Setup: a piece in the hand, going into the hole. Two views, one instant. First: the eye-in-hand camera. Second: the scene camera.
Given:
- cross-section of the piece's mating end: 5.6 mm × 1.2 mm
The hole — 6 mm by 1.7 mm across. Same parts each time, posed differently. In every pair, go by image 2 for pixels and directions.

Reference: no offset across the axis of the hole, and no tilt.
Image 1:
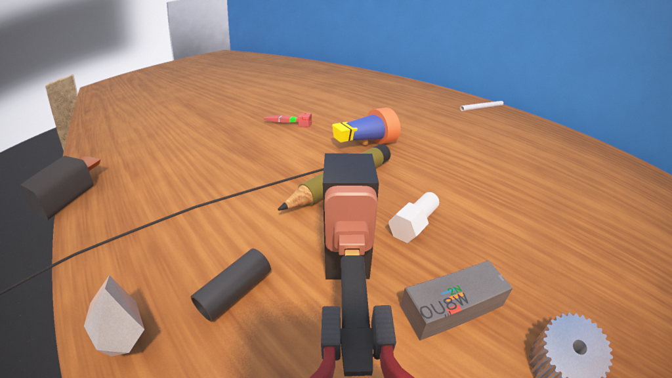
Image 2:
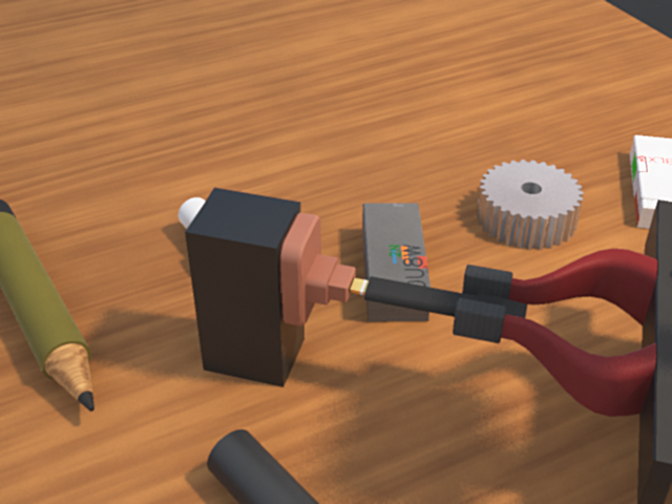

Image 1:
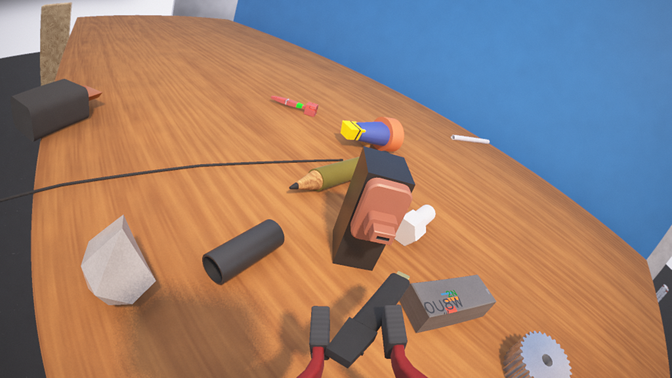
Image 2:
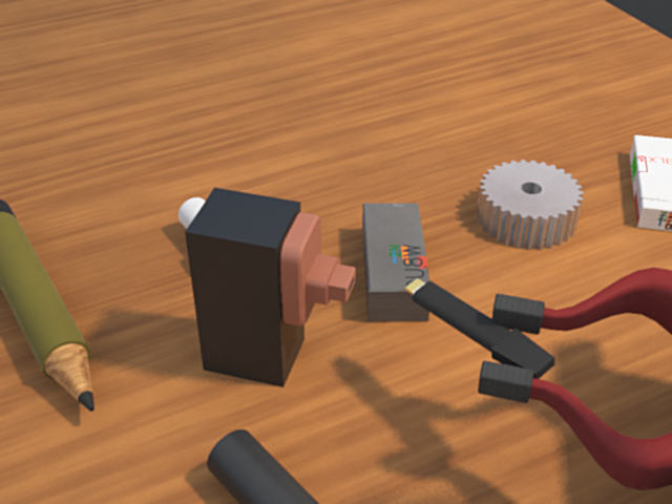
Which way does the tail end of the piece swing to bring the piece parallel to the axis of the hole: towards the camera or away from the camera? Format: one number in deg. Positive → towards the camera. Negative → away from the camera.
-30
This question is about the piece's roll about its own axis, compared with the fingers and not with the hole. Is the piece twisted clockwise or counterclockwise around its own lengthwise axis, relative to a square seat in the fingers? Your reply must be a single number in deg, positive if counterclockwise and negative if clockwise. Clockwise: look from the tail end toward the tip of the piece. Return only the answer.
-14

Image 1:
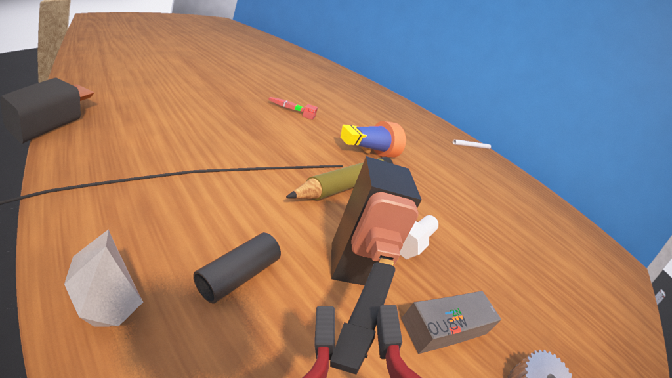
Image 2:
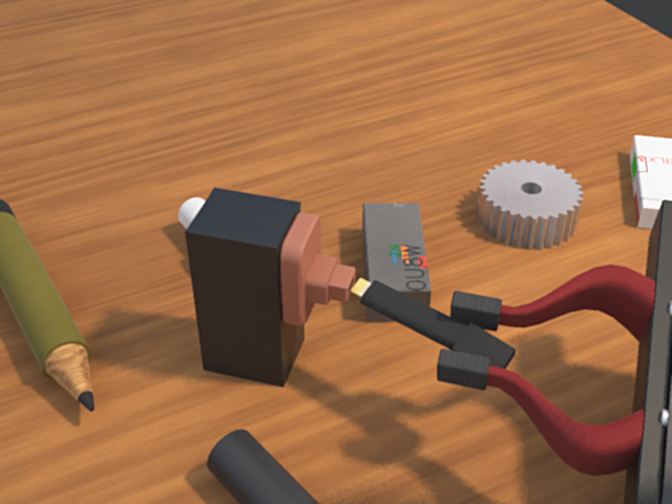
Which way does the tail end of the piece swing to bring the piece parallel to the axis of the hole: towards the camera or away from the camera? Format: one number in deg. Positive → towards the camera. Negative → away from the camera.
-16
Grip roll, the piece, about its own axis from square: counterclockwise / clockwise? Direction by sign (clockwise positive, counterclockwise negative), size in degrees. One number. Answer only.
1

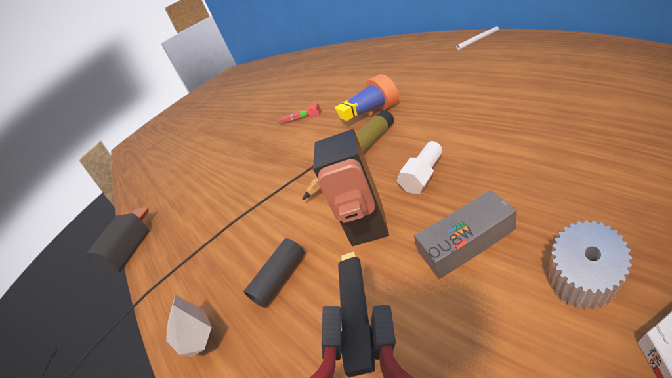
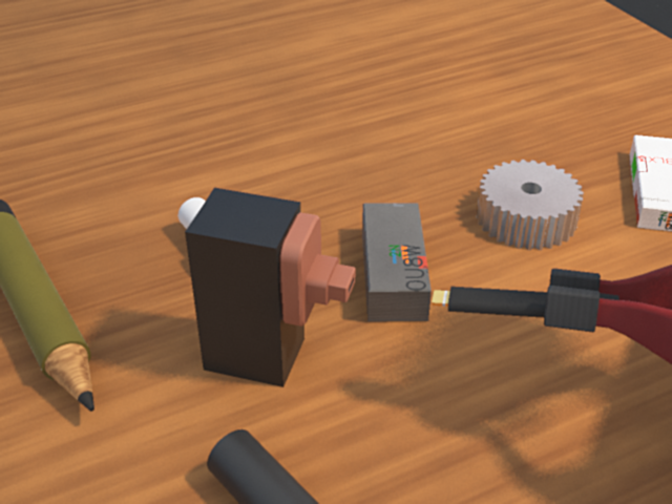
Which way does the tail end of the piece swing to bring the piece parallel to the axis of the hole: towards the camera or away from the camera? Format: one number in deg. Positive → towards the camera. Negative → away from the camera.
-2
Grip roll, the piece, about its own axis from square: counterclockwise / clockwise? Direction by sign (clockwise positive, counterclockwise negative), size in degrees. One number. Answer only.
-22
